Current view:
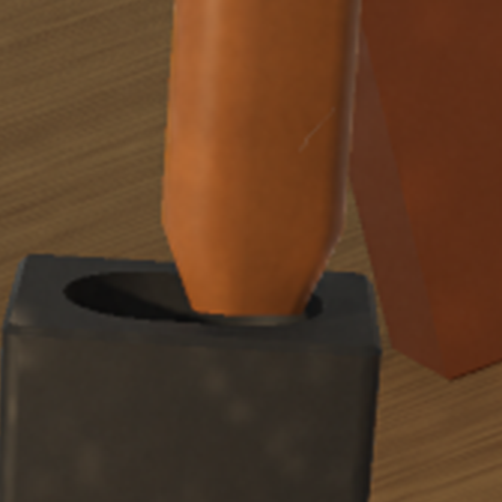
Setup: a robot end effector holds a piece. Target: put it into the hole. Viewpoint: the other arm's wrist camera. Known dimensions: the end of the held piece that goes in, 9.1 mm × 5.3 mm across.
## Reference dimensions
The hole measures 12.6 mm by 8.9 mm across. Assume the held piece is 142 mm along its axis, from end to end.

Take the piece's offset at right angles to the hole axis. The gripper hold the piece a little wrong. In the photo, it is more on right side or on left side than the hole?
Right side
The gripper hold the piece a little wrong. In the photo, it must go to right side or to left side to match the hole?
Left side
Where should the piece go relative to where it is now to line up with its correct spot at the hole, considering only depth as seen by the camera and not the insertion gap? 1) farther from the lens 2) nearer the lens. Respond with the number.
1
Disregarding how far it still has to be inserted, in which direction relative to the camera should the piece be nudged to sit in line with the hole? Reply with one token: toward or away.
away
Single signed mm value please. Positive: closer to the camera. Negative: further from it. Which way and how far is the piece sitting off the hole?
3.7
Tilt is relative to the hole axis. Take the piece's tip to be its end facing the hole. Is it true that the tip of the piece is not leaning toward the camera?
No
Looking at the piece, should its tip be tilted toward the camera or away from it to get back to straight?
away
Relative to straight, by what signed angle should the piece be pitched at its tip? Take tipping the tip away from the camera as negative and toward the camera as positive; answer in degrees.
-10°
